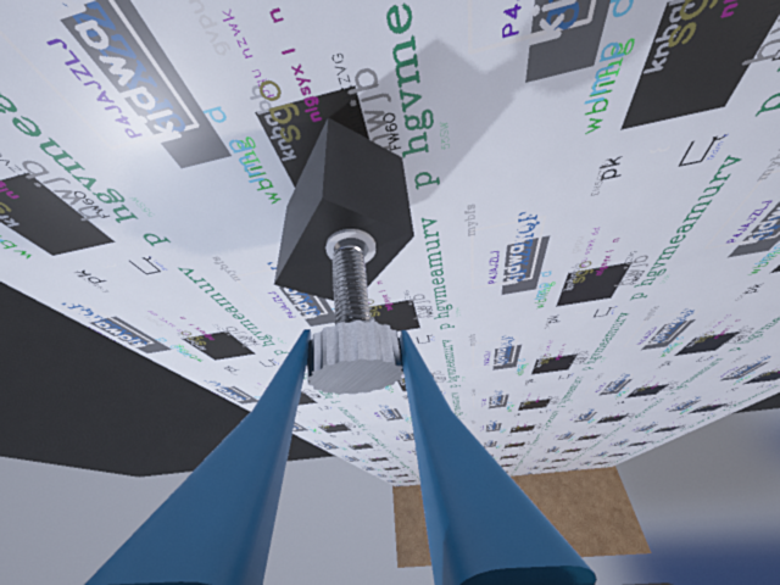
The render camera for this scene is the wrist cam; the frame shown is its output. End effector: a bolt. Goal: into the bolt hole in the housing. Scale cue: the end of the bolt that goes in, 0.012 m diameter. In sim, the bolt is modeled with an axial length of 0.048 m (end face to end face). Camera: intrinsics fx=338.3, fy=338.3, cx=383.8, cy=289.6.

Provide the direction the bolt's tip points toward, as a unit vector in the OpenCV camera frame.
[-0.11, -0.82, 0.56]
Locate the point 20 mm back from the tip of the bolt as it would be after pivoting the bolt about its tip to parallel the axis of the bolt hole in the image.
(348, 298)
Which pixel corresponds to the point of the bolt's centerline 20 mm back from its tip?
(351, 299)
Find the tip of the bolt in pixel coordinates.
(348, 255)
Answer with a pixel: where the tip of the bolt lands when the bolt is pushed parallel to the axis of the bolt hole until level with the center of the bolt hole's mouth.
(348, 249)
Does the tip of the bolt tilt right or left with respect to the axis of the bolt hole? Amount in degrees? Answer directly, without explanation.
3 degrees left
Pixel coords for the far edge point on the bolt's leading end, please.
(348, 264)
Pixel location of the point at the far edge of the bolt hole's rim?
(351, 261)
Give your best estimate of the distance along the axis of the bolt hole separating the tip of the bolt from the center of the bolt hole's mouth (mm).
2.7
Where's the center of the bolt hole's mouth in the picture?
(351, 249)
